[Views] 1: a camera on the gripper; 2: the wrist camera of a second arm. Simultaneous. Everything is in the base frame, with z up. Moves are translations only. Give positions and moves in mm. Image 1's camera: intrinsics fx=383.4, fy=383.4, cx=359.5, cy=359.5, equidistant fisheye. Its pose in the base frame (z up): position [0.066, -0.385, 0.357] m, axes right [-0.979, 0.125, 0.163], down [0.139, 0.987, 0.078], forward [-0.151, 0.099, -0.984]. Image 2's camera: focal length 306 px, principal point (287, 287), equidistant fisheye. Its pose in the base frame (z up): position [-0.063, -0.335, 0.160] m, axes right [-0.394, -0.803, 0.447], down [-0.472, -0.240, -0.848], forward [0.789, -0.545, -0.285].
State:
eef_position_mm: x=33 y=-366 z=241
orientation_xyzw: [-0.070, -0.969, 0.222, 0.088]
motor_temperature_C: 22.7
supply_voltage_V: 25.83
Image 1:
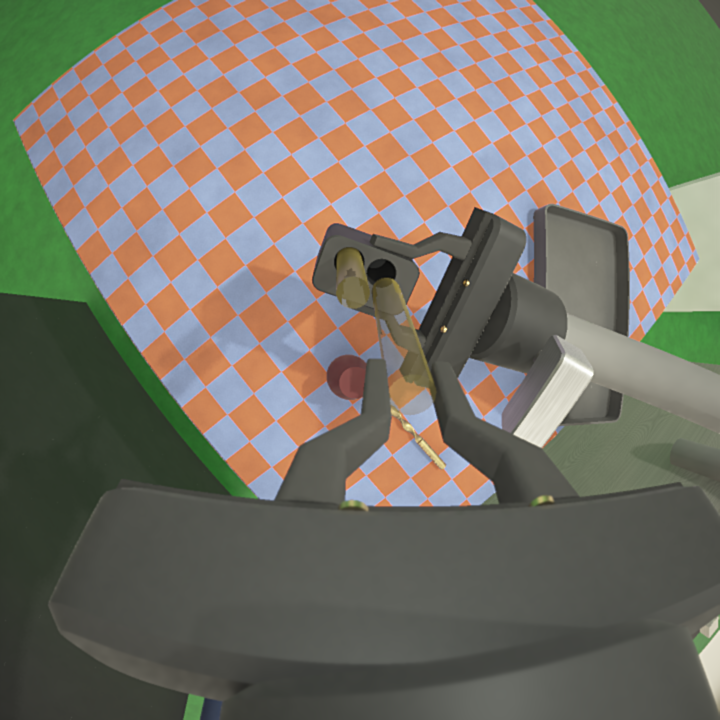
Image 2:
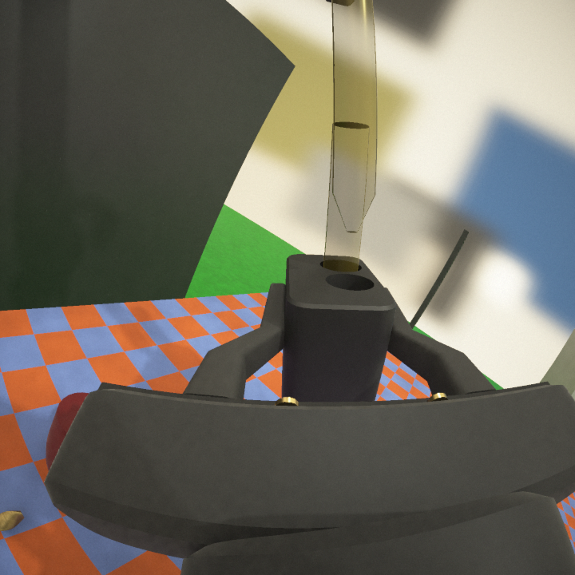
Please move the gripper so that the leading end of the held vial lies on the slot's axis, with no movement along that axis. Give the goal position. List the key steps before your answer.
Now at x=33 y=-366 z=241
Move by x=-1 y=-1 z=0
x: 33 - 1 = 32
y: -366 - 1 = -367
z: 241 + 0 = 241
Final answer: x=32 y=-367 z=241
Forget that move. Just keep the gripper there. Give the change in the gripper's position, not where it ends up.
x=0 y=0 z=0
